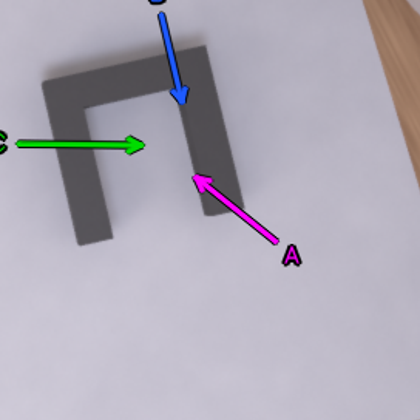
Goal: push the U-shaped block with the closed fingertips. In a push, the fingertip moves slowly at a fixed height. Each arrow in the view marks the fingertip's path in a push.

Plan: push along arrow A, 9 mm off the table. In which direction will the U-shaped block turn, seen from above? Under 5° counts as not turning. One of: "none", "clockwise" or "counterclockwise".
none
